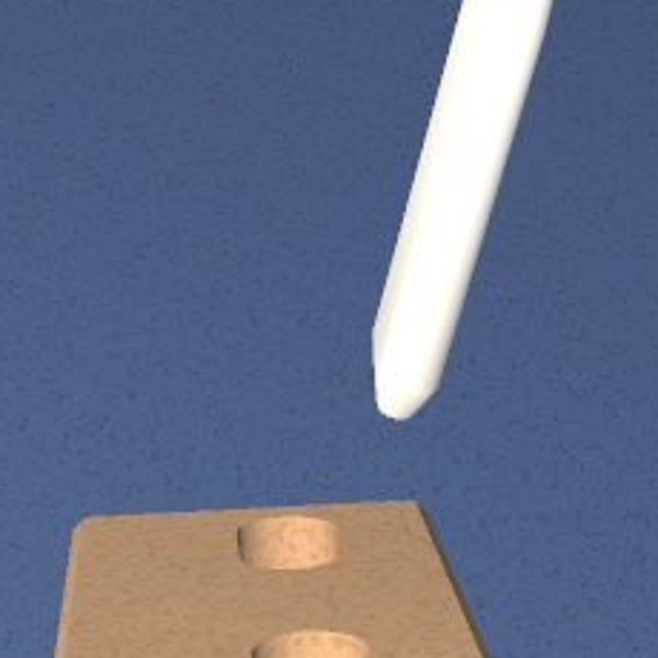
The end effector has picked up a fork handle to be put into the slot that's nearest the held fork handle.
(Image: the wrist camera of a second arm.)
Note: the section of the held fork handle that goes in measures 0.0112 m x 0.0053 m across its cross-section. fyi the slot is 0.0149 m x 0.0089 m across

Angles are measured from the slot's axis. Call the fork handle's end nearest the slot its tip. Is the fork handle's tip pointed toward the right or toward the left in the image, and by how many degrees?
Toward the left, 14°
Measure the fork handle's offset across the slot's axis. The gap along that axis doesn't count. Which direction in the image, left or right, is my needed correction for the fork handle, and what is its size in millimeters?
Left, 10 mm
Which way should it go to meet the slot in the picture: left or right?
Left
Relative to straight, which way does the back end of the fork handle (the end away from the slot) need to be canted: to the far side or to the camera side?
Far side
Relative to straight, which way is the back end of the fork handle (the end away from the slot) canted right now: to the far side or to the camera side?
Camera side
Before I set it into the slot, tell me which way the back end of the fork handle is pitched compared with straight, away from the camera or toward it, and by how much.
Toward the camera by 20°
